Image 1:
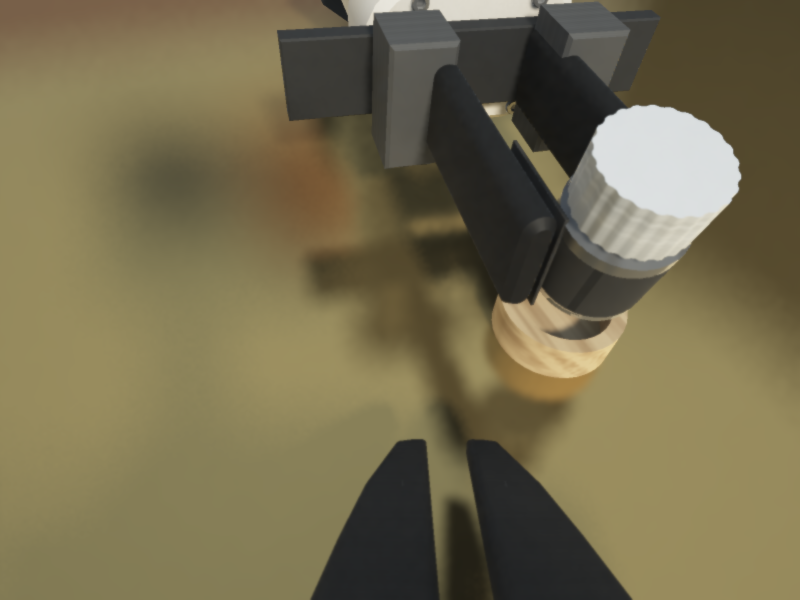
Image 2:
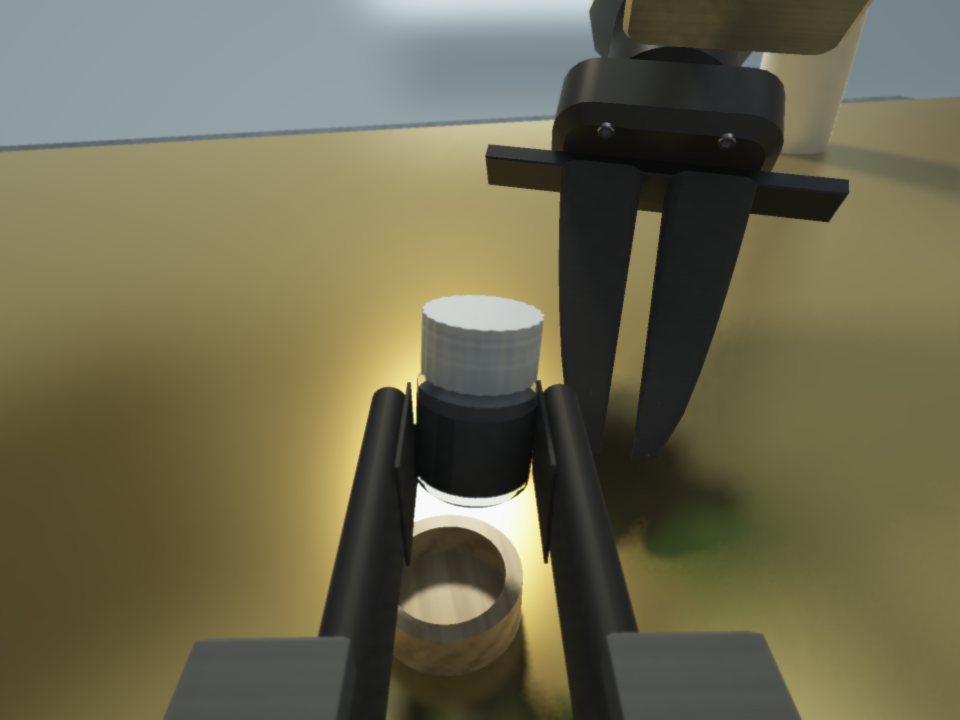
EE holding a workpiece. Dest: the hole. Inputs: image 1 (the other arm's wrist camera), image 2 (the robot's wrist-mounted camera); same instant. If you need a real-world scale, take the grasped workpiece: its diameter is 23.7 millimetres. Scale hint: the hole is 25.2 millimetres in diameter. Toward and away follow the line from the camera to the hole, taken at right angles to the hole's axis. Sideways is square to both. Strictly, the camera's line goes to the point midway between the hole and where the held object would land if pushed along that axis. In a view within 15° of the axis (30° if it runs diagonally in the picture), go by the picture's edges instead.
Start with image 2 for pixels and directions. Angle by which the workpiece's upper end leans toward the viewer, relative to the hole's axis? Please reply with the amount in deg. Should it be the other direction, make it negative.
-11
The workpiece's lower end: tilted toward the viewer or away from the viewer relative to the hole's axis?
toward
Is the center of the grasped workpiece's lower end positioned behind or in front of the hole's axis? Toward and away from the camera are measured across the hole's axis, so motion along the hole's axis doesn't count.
behind
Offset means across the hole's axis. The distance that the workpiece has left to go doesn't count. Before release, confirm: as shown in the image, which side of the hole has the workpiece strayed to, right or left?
Right
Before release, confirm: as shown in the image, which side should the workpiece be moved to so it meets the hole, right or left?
Left
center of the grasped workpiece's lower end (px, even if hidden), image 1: [583, 275]
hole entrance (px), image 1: [563, 299]
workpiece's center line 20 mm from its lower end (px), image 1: [621, 220]
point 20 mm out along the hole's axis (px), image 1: [590, 244]
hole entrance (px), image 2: [447, 571]
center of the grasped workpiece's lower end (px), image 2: [471, 480]
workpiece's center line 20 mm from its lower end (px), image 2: [477, 392]
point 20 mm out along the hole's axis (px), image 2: [443, 504]
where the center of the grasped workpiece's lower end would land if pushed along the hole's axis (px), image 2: [472, 543]
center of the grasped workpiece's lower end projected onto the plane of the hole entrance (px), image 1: [556, 326]
